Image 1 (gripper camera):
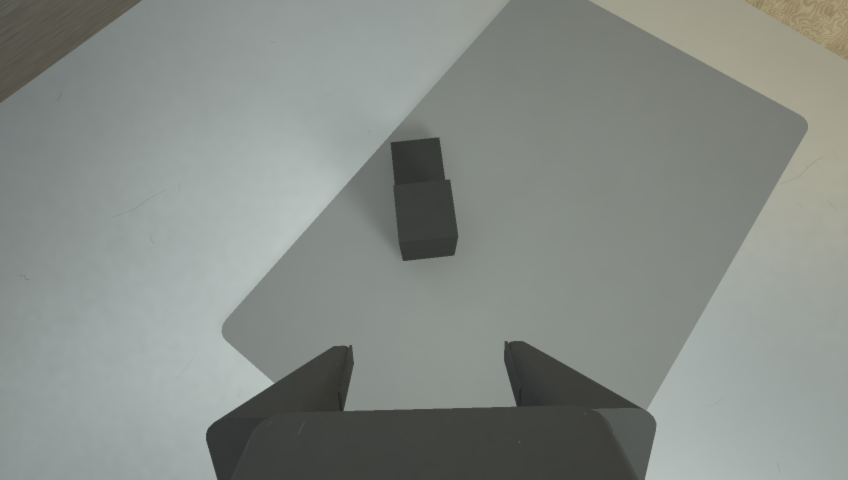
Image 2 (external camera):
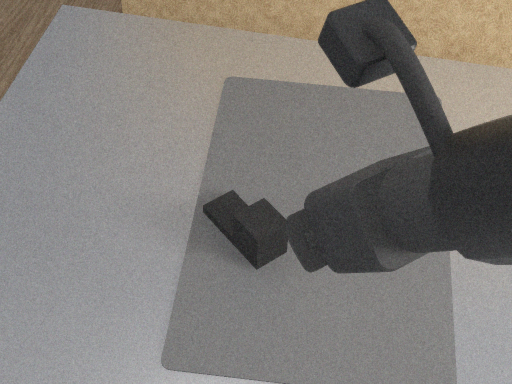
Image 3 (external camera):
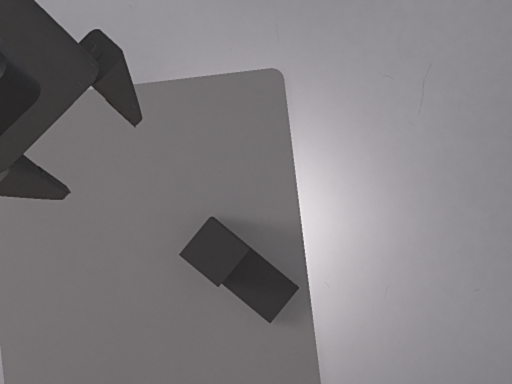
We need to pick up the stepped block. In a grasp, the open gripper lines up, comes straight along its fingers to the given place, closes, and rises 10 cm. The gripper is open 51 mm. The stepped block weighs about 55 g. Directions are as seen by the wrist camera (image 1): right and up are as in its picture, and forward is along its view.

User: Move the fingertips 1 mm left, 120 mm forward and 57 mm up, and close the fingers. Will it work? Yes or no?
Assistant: Yes

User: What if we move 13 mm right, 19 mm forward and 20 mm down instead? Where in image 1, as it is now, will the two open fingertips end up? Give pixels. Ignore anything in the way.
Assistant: (395, 393) and (529, 389)

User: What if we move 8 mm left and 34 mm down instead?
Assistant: (329, 456) and (480, 452)
